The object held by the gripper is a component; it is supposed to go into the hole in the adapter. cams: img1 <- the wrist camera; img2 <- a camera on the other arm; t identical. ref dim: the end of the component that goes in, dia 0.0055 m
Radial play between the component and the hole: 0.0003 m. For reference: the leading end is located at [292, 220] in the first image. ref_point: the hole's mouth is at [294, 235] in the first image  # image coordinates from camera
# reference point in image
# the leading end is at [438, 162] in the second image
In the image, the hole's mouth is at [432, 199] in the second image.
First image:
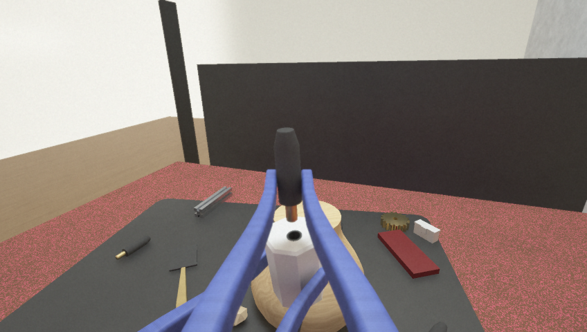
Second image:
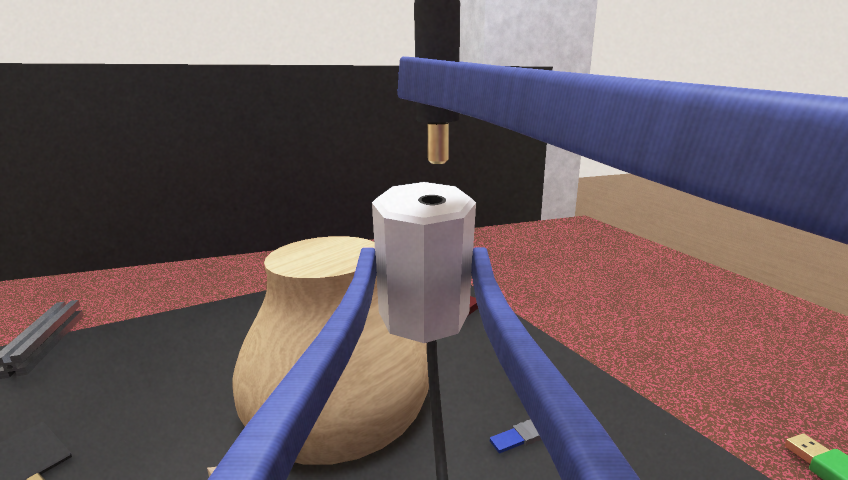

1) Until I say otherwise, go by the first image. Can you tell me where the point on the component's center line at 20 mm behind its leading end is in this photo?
[289, 182]
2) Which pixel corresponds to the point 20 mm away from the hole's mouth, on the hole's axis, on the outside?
[289, 202]
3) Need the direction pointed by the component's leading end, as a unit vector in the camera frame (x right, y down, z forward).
[0.06, 0.92, 0.40]
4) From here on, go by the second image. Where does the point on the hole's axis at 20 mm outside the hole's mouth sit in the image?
[432, 128]
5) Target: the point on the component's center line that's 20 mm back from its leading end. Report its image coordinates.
[437, 82]
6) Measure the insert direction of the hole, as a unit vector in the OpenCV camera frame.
[0.00, 0.89, 0.46]
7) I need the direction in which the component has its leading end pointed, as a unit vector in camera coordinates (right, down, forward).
[0.02, 0.93, 0.38]
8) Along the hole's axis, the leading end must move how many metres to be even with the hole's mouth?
0.0114 m
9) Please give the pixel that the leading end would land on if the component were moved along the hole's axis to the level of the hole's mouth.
[437, 202]
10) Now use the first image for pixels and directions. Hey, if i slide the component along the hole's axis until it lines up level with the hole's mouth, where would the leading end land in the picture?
[294, 238]
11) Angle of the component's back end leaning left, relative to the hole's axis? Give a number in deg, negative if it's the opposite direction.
-3
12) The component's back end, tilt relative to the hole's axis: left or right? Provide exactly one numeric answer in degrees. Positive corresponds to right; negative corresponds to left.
+3
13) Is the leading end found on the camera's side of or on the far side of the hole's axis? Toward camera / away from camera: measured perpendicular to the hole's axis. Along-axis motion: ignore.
Camera's side
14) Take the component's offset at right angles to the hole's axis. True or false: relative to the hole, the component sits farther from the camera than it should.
False
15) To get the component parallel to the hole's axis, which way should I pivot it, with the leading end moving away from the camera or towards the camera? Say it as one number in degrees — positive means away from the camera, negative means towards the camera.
+5
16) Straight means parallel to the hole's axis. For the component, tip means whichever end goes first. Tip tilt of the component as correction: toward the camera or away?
As correction, the tip should be tilted 5° away from the camera.
